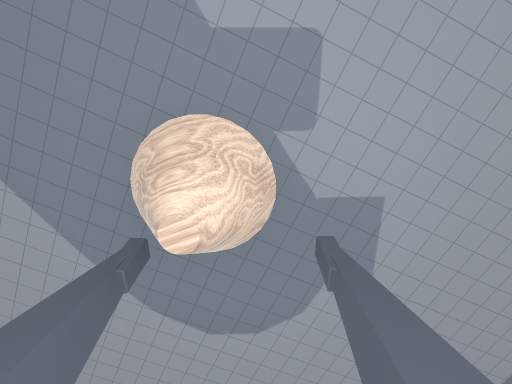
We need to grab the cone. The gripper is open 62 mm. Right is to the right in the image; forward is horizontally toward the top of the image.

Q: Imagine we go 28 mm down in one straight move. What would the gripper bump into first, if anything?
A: The cone
